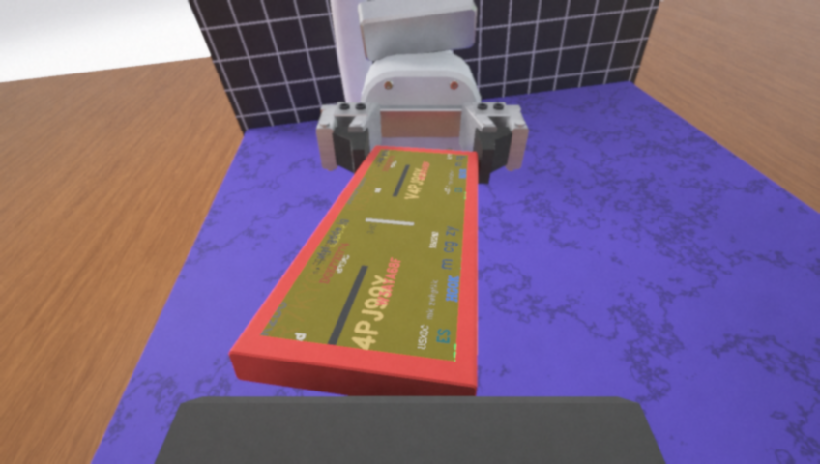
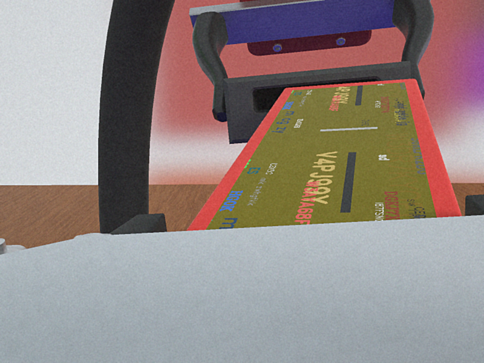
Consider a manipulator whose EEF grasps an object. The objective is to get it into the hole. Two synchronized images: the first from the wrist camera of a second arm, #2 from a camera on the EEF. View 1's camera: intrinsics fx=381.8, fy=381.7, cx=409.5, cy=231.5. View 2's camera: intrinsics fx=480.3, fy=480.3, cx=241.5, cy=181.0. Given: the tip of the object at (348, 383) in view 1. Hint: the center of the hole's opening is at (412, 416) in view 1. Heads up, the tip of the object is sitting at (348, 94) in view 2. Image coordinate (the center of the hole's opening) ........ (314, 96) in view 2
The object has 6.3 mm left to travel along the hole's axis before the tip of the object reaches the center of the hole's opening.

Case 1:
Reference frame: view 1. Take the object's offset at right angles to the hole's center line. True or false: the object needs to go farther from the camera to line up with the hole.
False
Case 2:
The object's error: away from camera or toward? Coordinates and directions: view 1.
Away from the camera.
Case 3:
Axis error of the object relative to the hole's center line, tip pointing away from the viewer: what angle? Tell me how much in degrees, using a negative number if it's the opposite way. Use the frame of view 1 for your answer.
-11
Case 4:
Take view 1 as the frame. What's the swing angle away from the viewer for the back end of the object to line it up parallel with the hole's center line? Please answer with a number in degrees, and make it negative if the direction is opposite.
-11
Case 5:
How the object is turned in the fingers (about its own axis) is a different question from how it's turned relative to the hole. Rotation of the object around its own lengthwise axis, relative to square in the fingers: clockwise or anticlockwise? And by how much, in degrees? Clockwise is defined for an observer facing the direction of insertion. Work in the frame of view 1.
Anticlockwise, 1 degree
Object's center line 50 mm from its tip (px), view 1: (395, 245)
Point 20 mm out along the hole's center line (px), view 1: (411, 322)
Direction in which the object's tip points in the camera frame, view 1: [-0.15, 0.51, -0.85]
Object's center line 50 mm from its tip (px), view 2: (339, 137)
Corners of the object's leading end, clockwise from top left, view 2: (283, 88), (416, 78), (416, 101), (285, 109)
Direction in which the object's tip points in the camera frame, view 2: [0.24, -0.41, 0.88]
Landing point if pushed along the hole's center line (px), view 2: (346, 94)
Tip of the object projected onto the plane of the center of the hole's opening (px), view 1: (344, 416)
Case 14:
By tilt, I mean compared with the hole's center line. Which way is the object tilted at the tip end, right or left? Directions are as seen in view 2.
Right
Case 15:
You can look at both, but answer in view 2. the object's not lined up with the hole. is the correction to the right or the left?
to the left
